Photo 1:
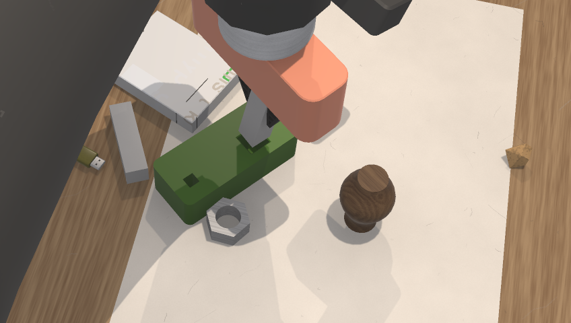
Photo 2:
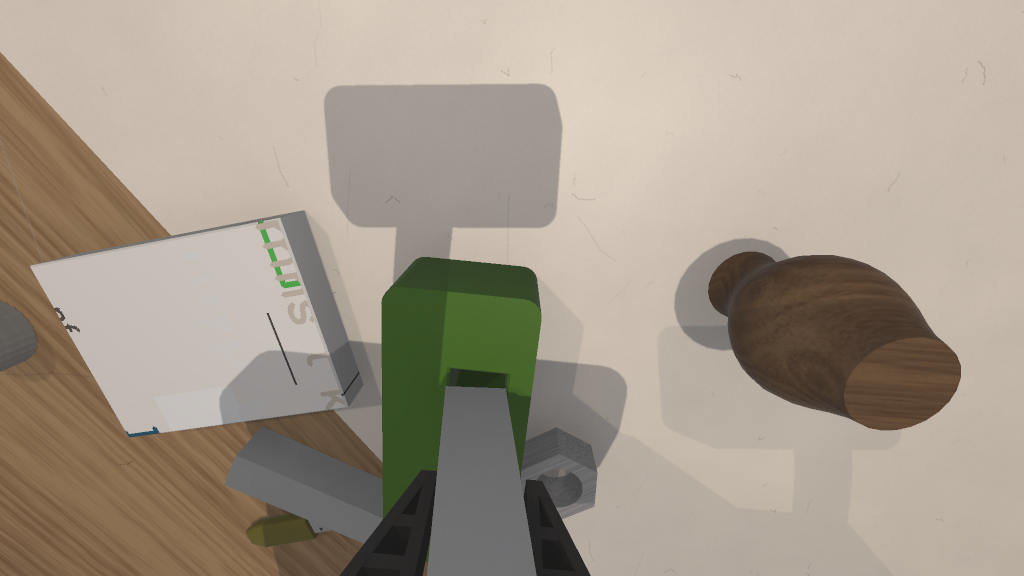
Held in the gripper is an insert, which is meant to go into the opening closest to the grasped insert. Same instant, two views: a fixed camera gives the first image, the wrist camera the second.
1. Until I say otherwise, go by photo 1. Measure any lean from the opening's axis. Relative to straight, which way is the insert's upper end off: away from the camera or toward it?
Its upper end is off toward the camera.

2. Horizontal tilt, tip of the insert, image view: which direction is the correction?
Right
